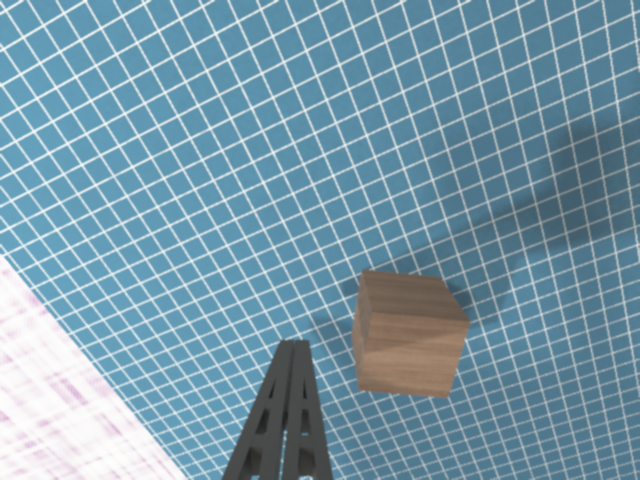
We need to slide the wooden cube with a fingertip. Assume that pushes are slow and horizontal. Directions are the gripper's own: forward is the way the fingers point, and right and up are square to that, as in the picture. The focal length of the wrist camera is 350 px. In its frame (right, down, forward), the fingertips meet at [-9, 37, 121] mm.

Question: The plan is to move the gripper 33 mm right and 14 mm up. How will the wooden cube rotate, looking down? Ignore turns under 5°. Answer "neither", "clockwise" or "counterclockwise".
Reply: clockwise

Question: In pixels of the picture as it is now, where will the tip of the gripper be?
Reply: [393, 313]

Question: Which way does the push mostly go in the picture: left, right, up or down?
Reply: right

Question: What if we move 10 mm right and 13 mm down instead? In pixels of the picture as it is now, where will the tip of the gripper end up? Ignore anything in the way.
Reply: [323, 377]

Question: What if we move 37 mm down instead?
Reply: [295, 427]
